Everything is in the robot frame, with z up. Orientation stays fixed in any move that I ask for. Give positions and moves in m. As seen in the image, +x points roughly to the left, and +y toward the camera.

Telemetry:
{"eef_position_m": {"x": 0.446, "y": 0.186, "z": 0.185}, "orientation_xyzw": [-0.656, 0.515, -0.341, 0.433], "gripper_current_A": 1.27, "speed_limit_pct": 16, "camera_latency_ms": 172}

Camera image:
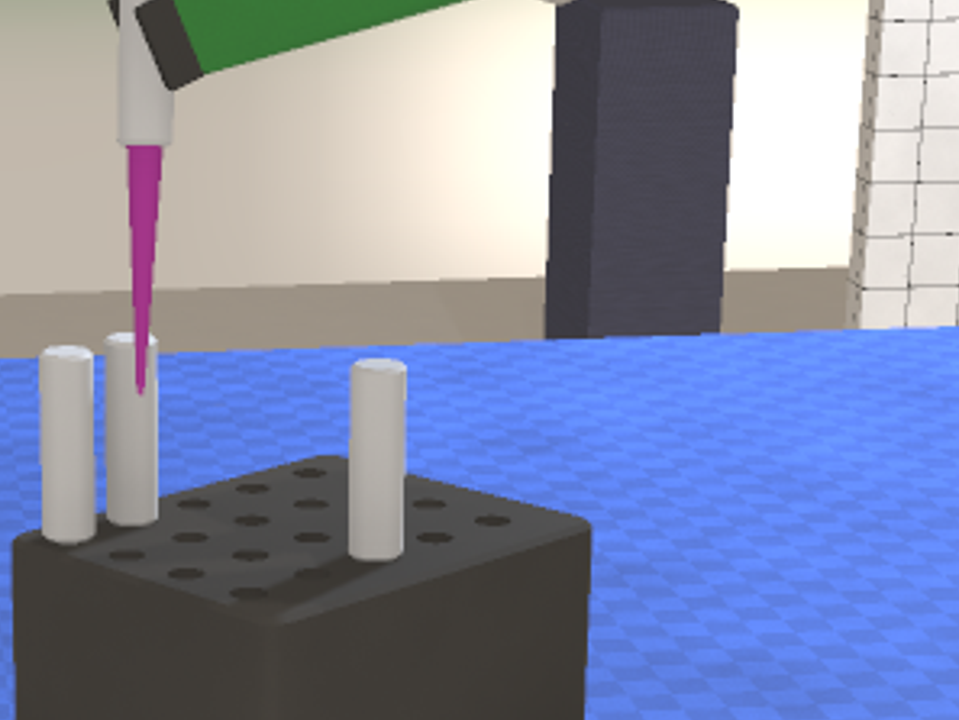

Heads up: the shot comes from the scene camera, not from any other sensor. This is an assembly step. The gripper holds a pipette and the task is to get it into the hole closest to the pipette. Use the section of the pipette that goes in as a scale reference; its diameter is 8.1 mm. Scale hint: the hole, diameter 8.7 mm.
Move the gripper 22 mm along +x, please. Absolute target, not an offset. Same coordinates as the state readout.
{"x": 0.468, "y": 0.186, "z": 0.185}
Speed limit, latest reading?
16%
